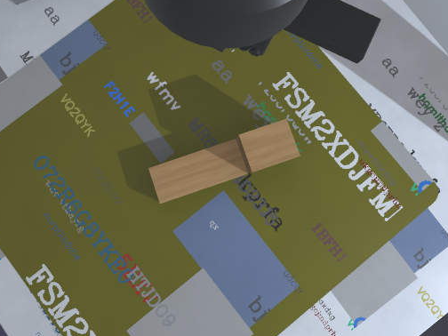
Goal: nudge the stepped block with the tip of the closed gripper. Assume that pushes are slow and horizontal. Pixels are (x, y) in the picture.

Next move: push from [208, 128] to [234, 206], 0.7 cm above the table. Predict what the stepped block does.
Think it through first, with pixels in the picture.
In the picture, it goes mostly down.
The center of mass is at [236, 158].
The push's line passes left of the center of mass.
Pushing down, left of the center of mass, turns it counterclockwise.
Answer: It slides, and turns counterclockwise by about 60° (seen from above).
